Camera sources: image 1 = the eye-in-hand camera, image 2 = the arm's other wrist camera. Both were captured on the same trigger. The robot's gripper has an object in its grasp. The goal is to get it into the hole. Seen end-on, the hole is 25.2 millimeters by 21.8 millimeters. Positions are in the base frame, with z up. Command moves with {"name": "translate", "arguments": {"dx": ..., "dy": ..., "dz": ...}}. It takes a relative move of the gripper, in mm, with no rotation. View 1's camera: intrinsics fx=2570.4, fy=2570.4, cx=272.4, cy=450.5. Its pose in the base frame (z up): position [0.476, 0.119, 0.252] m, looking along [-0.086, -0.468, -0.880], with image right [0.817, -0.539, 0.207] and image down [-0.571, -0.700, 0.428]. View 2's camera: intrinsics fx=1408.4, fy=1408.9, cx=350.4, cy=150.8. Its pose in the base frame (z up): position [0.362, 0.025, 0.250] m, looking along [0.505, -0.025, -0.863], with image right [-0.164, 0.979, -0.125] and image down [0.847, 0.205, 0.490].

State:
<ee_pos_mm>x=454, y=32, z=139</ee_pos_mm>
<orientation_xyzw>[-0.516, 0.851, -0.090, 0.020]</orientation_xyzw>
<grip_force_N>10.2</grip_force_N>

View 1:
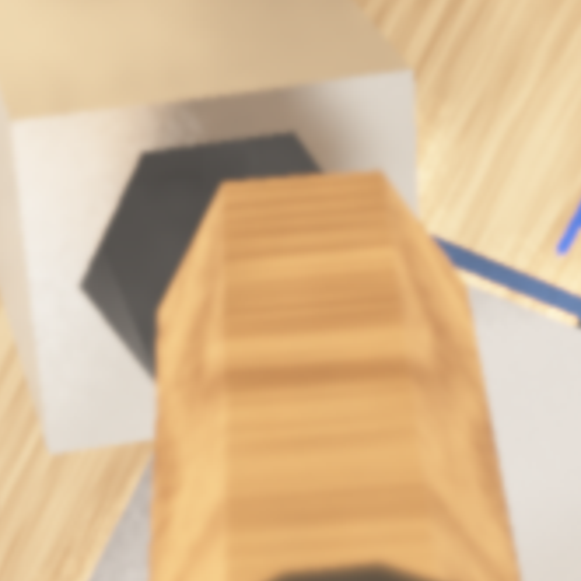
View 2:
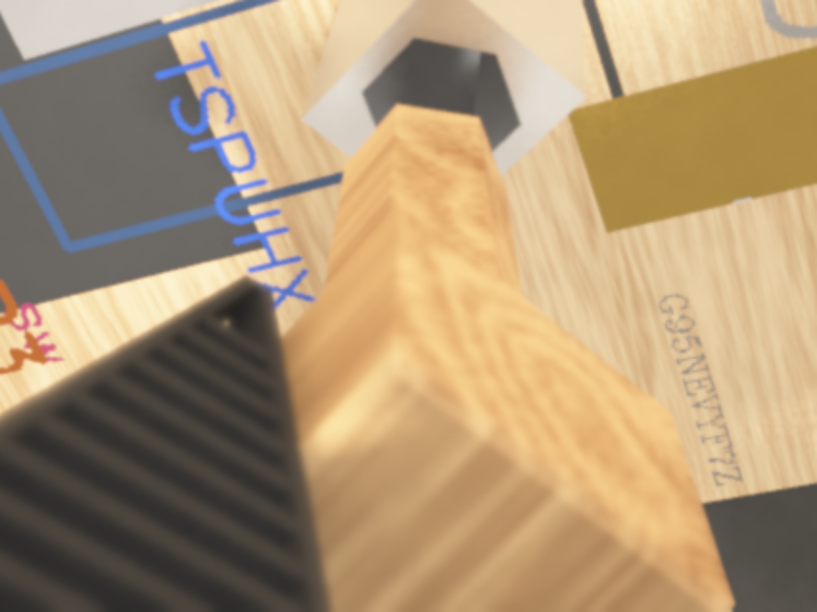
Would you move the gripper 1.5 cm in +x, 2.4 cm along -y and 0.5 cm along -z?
{"name": "translate", "arguments": {"dx": 15, "dy": -24, "dz": -5}}
